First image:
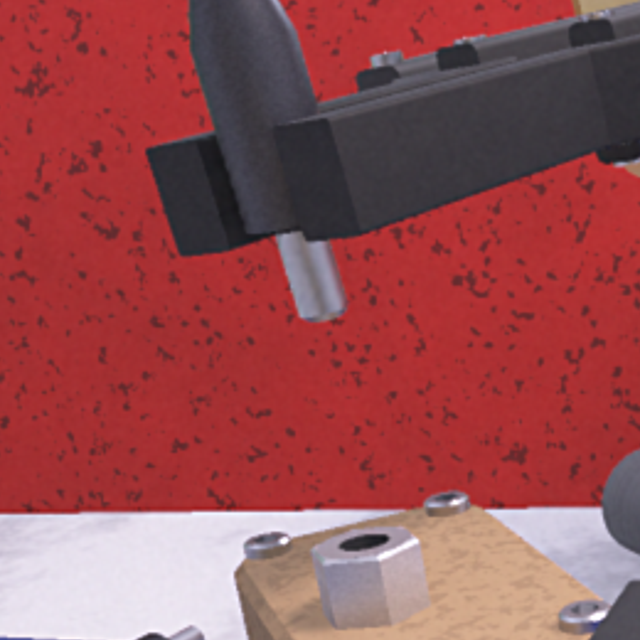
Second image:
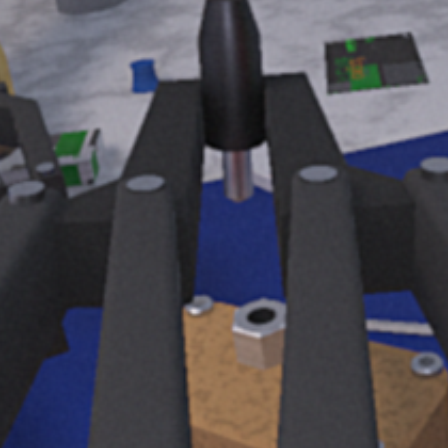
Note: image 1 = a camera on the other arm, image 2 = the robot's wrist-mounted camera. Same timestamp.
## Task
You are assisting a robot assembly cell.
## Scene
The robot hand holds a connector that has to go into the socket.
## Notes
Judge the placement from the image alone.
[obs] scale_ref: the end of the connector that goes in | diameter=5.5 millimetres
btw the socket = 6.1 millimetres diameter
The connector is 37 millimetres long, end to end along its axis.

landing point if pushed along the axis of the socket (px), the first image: [369, 543]
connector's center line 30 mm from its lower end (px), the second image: [229, 38]
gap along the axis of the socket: 27.1 mm
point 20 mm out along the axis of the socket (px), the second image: [248, 229]
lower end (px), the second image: [239, 197]
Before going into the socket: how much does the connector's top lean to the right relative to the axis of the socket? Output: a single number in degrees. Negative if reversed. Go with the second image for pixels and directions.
+4.9
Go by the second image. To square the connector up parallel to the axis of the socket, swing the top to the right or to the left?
left
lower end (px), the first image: [326, 317]
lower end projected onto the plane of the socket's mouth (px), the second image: [257, 316]
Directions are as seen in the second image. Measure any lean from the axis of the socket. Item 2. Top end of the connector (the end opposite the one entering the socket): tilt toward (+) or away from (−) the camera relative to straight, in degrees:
-3.2°
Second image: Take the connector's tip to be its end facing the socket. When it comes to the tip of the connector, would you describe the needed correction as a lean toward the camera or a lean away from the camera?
Away
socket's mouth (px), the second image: [261, 316]
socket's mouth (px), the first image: [364, 542]
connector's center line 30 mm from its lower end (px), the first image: [244, 44]
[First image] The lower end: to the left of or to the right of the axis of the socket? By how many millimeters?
right, 0.6 mm
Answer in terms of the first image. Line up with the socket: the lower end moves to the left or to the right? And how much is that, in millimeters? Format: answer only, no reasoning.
left, 0.6 mm
